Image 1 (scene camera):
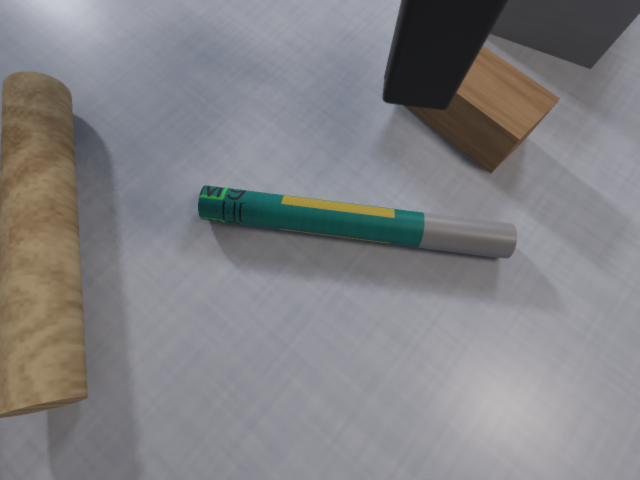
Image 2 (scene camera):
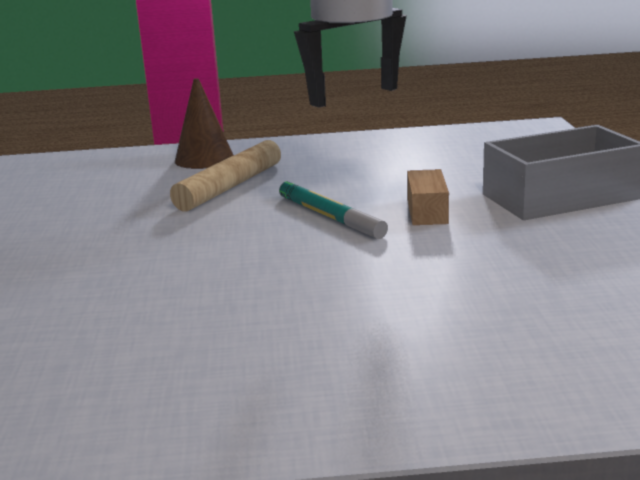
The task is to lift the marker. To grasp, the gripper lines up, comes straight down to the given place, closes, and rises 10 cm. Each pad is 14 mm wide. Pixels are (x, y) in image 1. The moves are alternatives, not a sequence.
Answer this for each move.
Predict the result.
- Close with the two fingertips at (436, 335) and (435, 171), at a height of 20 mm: The fingers miss it, and close on air.
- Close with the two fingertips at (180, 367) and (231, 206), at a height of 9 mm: A finger hits the marker on the way in.
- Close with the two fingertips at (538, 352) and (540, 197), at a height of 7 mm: The fingers miss it, and close on air.
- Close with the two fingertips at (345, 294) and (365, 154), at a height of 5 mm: It's held firmly, and lifts cleanly.
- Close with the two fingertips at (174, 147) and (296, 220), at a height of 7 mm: A finger hits the marker on the way in.
